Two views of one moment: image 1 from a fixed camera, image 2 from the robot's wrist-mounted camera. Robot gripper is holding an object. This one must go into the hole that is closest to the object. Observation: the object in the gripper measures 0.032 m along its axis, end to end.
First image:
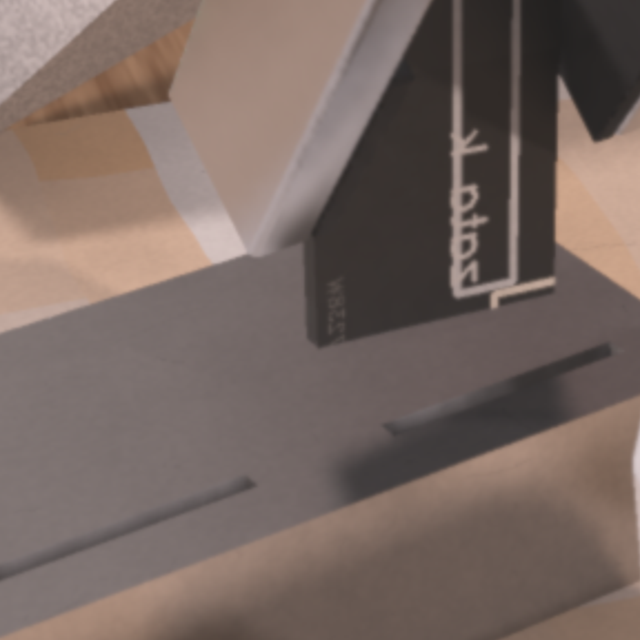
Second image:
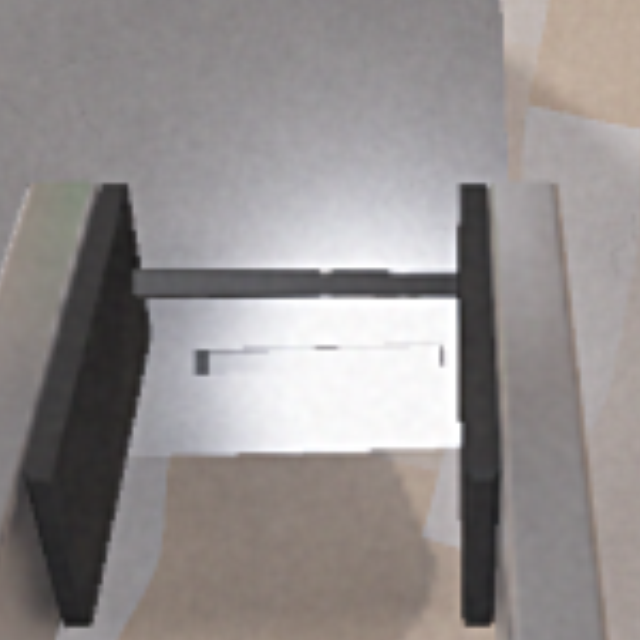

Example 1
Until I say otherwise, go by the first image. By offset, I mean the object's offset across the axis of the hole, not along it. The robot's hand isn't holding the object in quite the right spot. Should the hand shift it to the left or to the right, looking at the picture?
It should shift it to the right.
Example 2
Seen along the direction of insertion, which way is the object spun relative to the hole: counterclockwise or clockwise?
It's spun clockwise.
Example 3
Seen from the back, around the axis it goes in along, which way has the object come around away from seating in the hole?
Clockwise
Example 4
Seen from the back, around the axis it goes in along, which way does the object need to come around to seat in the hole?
Counterclockwise
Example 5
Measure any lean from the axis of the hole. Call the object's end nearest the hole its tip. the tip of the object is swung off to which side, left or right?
left
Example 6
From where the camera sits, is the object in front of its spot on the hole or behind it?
behind
